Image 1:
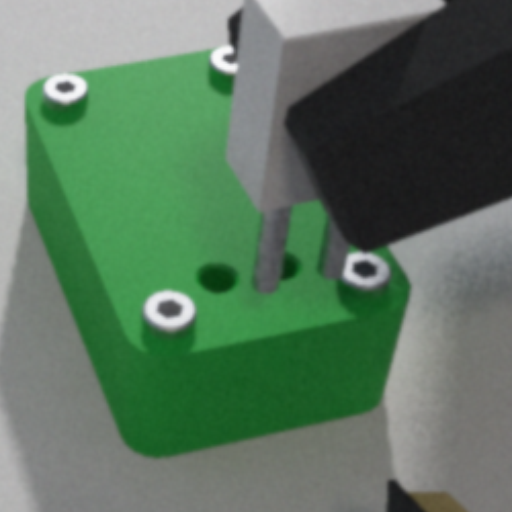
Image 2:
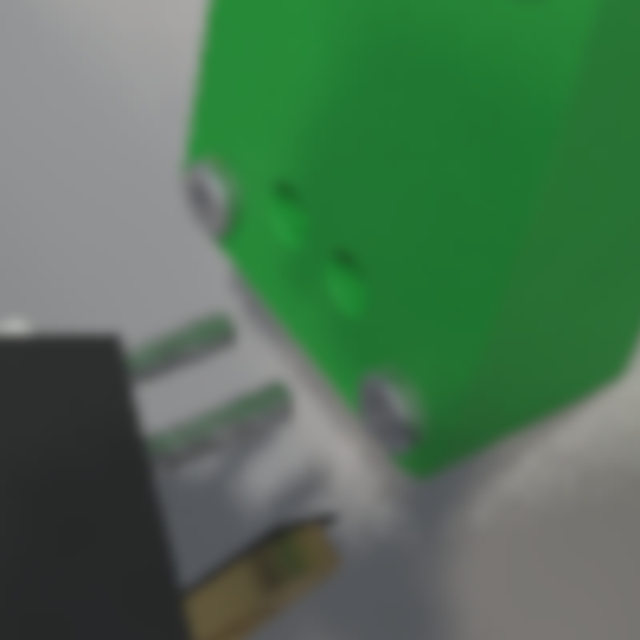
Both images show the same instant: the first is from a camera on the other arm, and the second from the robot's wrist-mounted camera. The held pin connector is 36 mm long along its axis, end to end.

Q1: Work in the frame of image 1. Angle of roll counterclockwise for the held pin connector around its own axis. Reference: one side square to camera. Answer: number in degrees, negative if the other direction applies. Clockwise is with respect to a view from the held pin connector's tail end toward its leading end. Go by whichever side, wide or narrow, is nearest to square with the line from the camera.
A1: +31
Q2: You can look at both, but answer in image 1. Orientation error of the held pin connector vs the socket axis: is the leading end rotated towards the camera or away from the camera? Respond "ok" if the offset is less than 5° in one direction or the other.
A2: ok
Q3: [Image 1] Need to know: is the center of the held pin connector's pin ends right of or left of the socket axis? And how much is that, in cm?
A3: 0.6 cm right
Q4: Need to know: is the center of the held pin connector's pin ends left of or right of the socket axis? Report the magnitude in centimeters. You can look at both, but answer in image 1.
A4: 0.6 cm right
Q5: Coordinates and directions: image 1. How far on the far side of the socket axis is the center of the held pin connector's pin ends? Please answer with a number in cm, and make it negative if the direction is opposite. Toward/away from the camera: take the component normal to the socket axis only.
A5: -0.6
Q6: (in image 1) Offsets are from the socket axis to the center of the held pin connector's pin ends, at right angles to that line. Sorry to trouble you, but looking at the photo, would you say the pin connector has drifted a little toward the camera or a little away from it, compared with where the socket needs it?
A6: toward
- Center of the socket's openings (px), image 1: [248, 271]
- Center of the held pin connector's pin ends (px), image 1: [298, 277]
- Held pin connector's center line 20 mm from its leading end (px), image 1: [323, 137]
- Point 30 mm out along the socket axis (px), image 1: [278, 64]
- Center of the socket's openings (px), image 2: [316, 247]
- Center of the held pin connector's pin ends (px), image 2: [254, 363]
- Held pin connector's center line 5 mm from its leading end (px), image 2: [198, 386]
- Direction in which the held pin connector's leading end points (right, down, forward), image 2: [0.90, -0.29, 0.33]
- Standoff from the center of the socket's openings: 0.6 cm
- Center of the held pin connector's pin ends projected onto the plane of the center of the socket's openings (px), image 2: [316, 336]
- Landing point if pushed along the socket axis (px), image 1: [291, 312]
